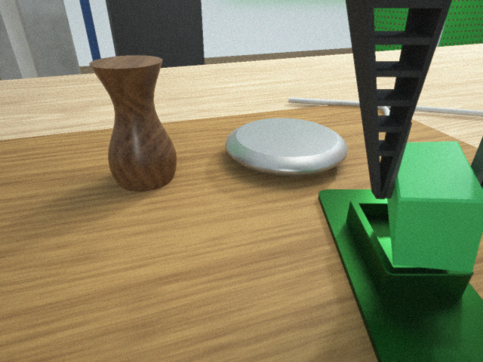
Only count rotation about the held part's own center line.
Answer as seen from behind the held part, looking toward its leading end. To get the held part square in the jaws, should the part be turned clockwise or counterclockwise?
counterclockwise
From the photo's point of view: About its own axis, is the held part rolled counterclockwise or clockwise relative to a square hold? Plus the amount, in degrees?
clockwise, 17.8°
